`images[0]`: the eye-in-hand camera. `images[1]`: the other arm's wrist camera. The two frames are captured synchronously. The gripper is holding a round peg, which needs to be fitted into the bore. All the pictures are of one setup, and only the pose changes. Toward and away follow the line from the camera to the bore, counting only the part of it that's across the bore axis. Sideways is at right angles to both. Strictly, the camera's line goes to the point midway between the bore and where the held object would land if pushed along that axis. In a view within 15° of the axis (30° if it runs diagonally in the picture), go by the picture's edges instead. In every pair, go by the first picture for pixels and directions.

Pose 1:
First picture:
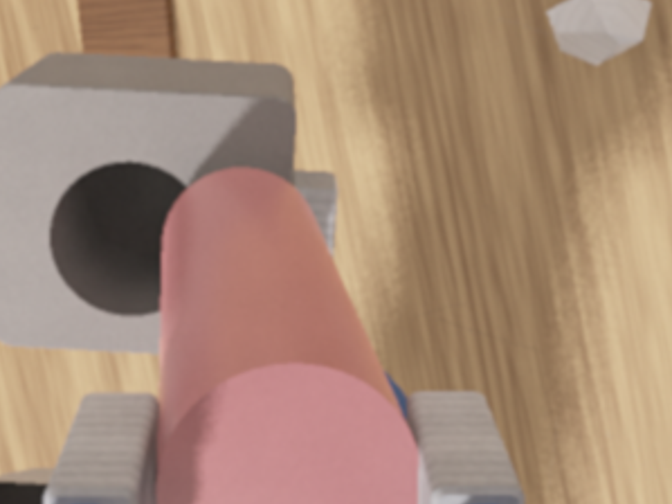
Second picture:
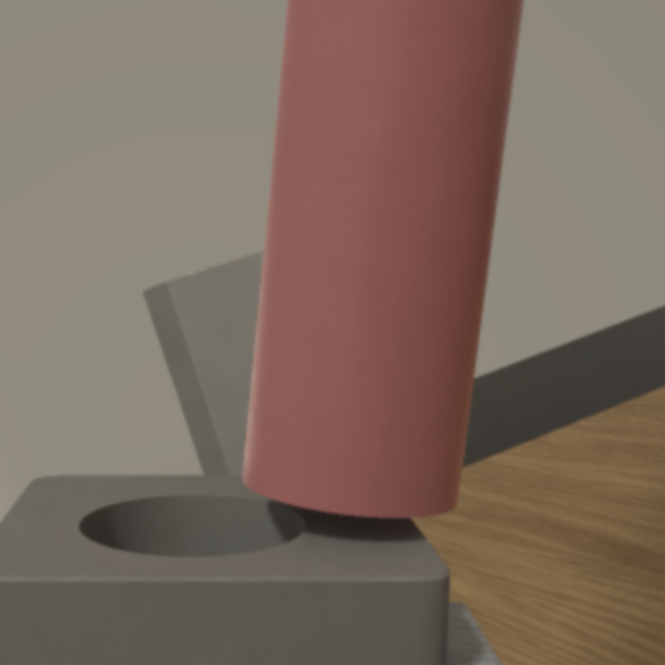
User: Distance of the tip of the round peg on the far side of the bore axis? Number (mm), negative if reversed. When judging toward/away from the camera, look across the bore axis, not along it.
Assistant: -4.9
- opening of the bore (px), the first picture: (129, 240)
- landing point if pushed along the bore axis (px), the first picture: (241, 237)

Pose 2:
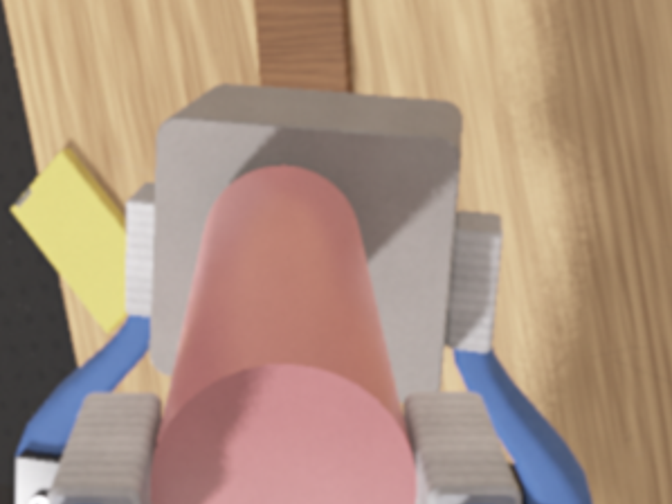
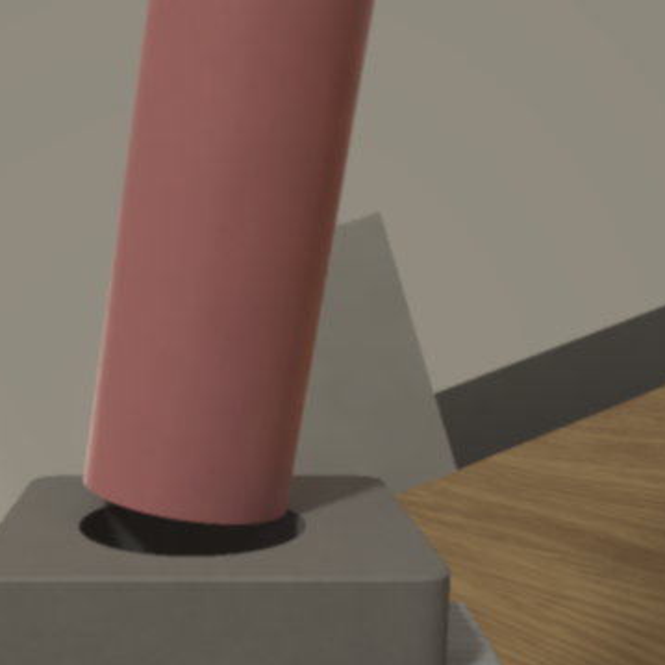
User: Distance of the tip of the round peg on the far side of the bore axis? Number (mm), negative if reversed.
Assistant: -4.9
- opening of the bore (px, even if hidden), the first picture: (287, 276)
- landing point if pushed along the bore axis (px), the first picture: (283, 238)

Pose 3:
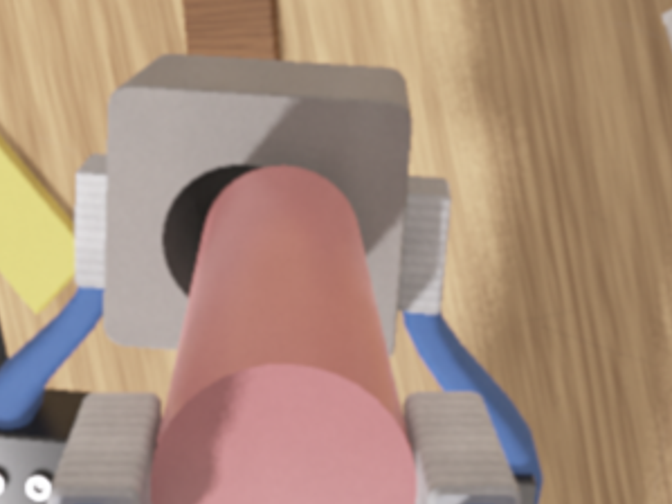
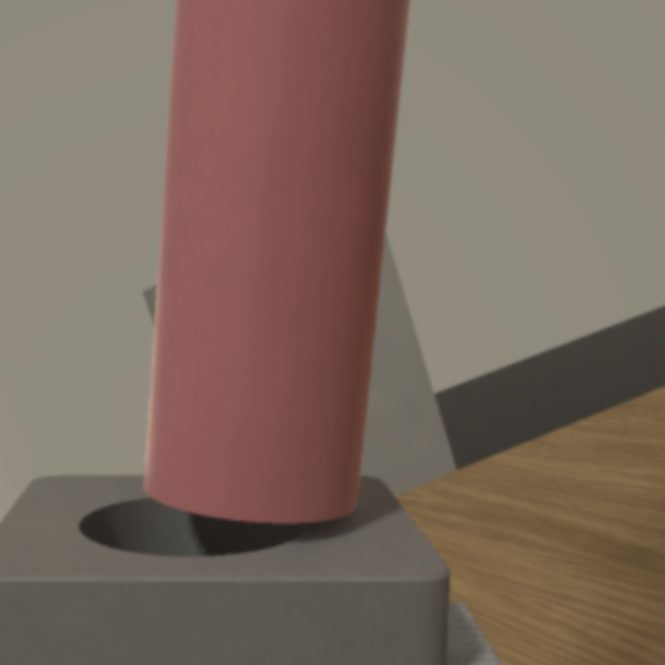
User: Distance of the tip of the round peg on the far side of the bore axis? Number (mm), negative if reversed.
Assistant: -2.9
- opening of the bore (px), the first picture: (241, 243)
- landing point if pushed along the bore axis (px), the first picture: (283, 236)

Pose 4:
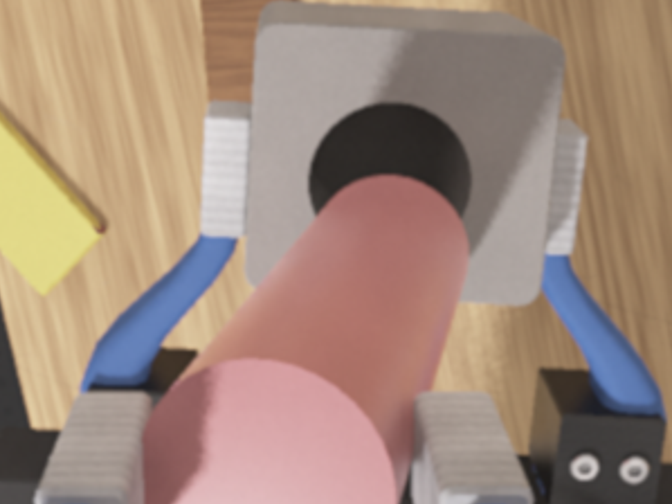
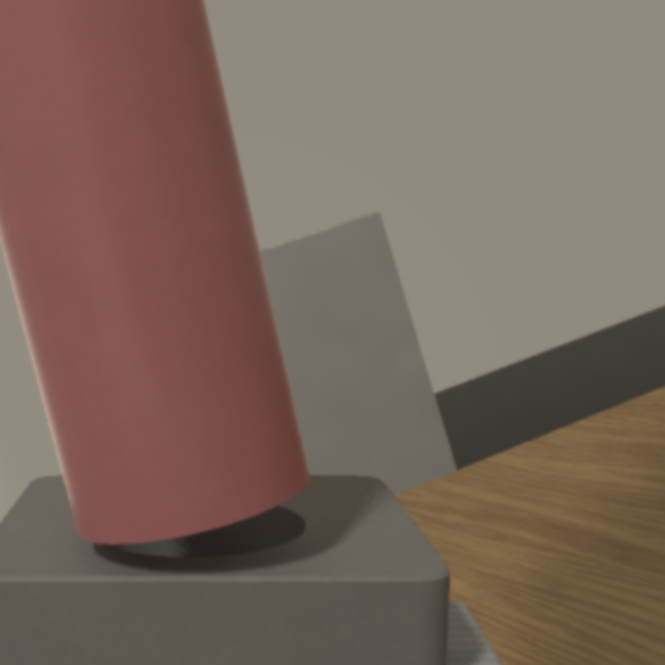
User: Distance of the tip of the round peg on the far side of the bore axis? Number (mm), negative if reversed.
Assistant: +8.6
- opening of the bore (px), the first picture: (389, 182)
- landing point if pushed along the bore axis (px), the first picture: (386, 243)
